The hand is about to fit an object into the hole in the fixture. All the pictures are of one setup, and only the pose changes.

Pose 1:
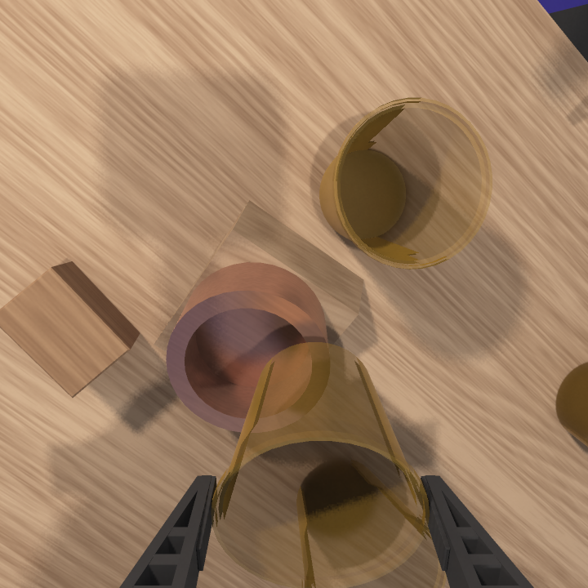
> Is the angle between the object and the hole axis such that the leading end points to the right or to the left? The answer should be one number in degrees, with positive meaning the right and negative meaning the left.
0
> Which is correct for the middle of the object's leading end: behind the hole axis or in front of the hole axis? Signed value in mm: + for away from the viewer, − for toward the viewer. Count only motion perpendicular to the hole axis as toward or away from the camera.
4.0

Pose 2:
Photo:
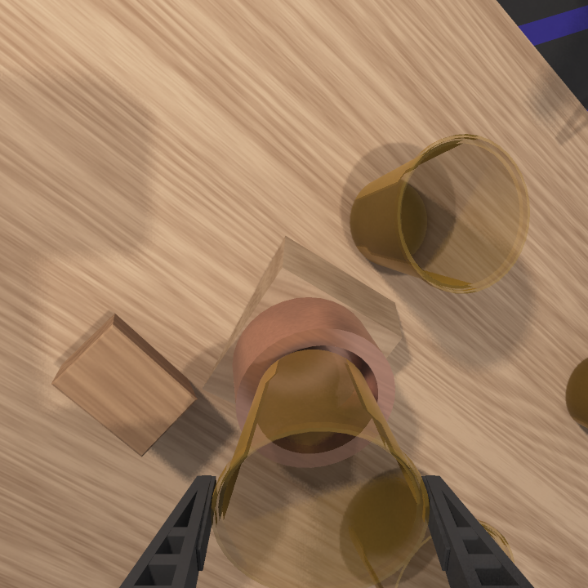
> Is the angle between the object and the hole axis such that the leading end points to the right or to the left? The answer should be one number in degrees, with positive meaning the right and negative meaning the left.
8
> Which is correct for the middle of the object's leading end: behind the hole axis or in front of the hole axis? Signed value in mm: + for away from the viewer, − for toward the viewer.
-3.7

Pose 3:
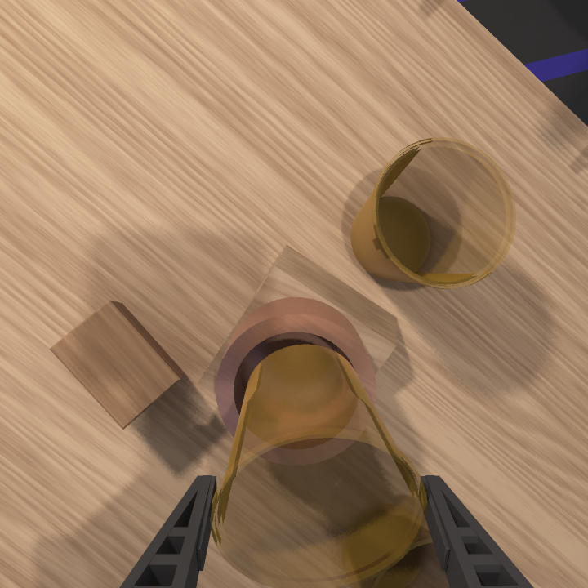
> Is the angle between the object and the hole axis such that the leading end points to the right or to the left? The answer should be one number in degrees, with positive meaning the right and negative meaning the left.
-3
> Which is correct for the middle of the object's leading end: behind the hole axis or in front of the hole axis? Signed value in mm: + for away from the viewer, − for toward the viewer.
-2.2

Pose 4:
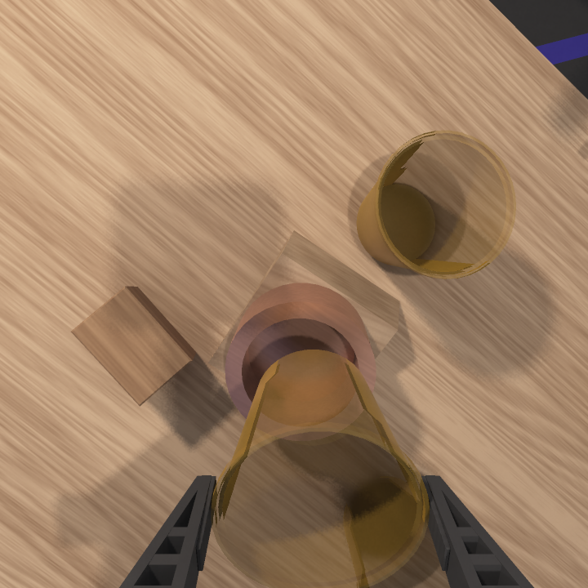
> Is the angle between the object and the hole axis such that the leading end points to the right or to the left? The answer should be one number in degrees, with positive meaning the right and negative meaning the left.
-2
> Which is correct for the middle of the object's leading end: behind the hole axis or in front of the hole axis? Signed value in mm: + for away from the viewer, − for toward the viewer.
1.0

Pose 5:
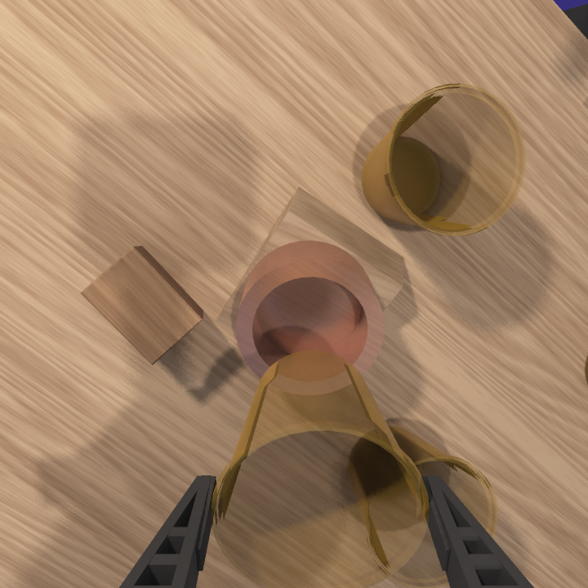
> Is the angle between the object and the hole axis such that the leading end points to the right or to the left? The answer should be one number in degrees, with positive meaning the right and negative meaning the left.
0
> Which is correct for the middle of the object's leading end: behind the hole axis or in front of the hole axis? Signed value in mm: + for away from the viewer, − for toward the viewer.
12.7

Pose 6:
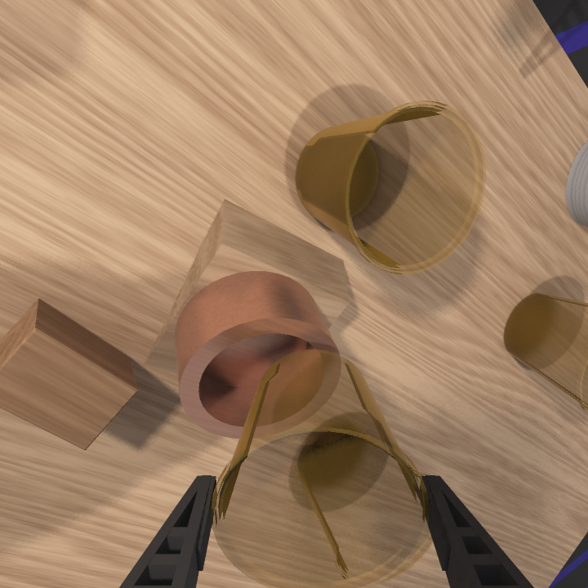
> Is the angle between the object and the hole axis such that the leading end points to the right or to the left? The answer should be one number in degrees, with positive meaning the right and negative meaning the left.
10
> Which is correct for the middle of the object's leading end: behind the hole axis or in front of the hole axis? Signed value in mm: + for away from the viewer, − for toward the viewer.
5.7

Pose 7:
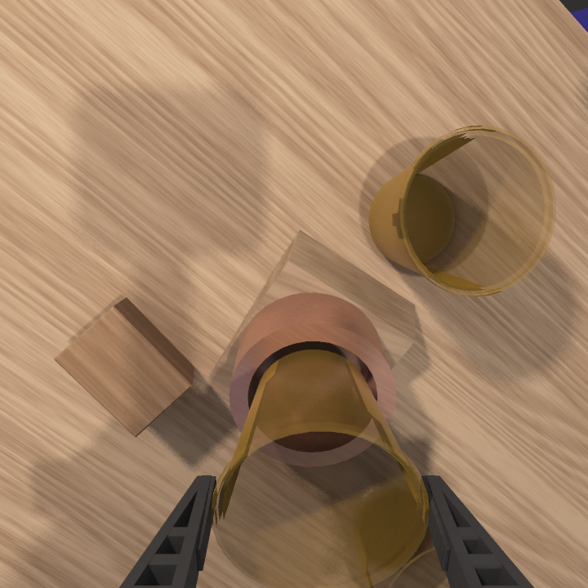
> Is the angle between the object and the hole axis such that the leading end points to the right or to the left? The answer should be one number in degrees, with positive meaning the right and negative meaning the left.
0
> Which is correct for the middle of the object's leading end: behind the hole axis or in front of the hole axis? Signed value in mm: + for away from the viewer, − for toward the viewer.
0.0

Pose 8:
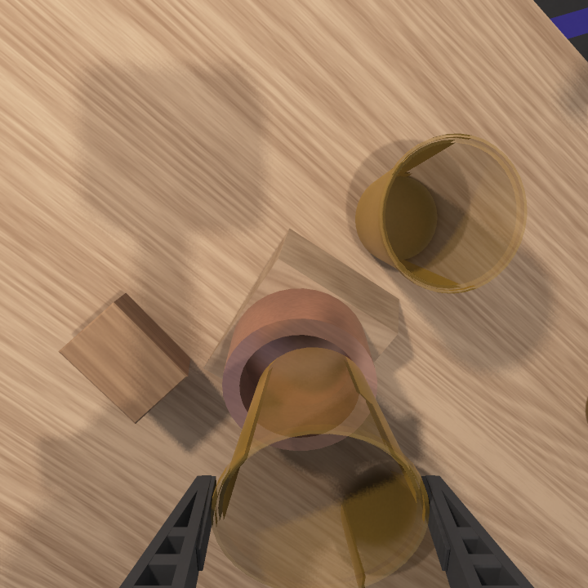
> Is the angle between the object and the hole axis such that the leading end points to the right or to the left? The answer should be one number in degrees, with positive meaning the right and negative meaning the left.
0
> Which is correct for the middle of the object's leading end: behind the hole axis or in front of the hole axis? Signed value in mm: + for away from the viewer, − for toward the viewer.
-4.3
